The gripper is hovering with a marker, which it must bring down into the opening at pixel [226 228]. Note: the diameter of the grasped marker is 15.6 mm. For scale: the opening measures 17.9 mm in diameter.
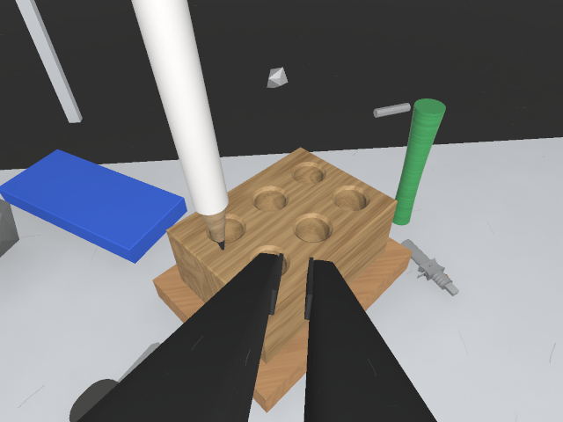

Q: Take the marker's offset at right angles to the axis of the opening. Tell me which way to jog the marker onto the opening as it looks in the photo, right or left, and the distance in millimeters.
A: Right, 3.4 millimeters
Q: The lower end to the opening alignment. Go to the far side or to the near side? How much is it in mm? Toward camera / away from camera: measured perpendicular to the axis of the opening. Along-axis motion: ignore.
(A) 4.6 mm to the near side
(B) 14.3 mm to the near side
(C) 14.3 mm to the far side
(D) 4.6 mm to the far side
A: C
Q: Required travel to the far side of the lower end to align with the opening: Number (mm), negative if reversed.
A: 14.3
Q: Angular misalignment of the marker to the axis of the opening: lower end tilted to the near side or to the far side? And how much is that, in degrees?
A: far side, 1 degree
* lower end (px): (222, 248)
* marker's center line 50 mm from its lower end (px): (203, 173)
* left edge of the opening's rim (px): (209, 231)
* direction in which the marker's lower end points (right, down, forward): [0.05, 0.69, 0.72]
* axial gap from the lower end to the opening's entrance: 0.4 mm
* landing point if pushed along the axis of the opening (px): (222, 249)
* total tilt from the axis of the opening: 3 degrees
